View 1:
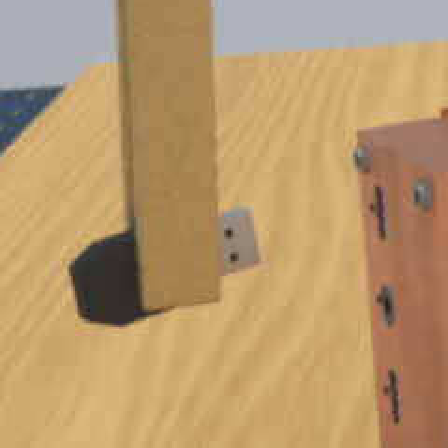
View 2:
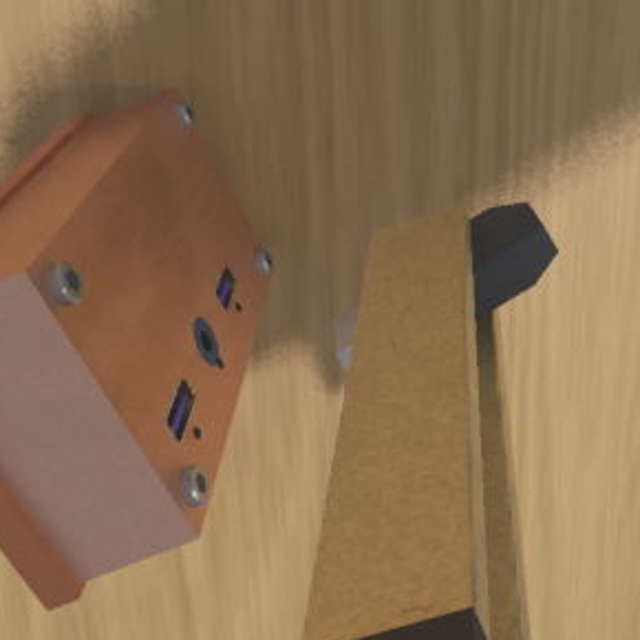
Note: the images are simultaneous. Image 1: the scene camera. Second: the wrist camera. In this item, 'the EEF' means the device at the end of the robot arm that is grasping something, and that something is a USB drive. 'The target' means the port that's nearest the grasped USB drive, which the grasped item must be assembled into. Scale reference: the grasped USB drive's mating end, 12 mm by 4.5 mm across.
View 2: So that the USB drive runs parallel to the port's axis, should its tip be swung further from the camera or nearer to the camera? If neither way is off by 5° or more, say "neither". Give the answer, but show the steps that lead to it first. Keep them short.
If it were straight, the USB drive would be seen about 75° from end-on
It's seen about 77° from end-on
Its tail end leans 77 - 75 = 2° further from the camera, so its tip points nearer to the camera
So: neither

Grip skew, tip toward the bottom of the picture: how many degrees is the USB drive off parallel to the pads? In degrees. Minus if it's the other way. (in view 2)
11

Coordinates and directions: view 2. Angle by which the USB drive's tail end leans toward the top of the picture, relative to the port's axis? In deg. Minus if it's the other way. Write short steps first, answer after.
Tip at (341, 347)
30 mm back along its center line: (500, 251)
If it were straight, that would be at (514, 281)
The difference has a component of 33.2 px toward the top of the picture
At about 6.21 px/mm, that's 33.2 / 6.21 = 5.3 mm
Its tail end leans asin(5.3 / 30) = 10° that way, so its tip points toward the bottom of the picture
So: 10
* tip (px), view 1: (252, 234)
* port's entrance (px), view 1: (380, 212)
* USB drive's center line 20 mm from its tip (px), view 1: (162, 265)
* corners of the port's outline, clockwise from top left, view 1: (374, 183), (382, 187), (386, 243), (379, 238)
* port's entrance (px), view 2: (181, 409)
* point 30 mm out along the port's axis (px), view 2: (352, 344)
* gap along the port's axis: 28.2 mm
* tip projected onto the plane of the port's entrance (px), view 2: (180, 409)
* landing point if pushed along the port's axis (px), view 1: (380, 212)
